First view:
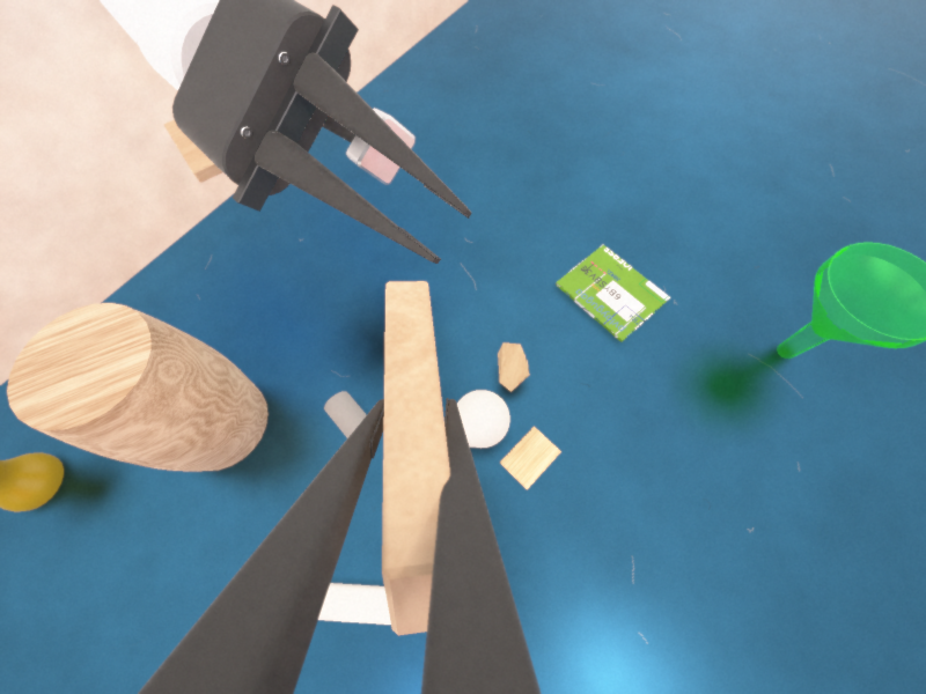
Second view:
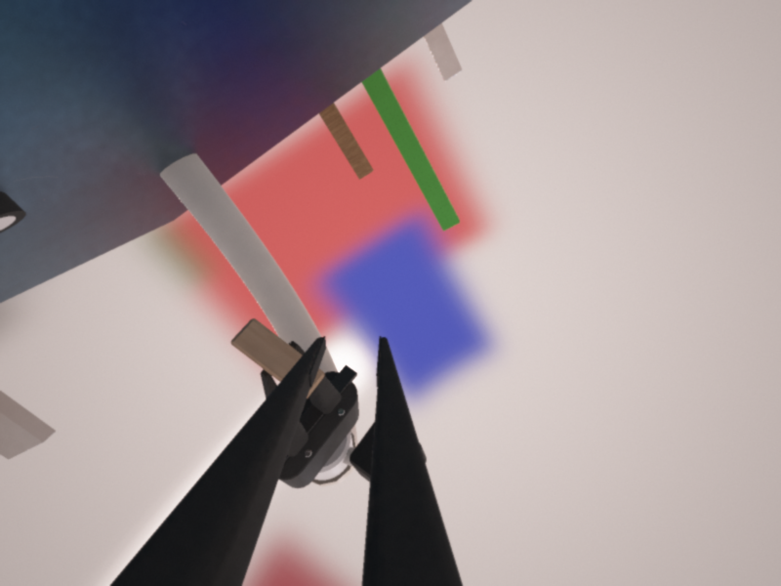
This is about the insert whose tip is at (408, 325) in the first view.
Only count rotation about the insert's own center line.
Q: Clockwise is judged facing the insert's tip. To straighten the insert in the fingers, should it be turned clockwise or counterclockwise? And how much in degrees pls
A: Clockwise, 4°
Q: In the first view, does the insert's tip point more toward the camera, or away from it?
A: Away
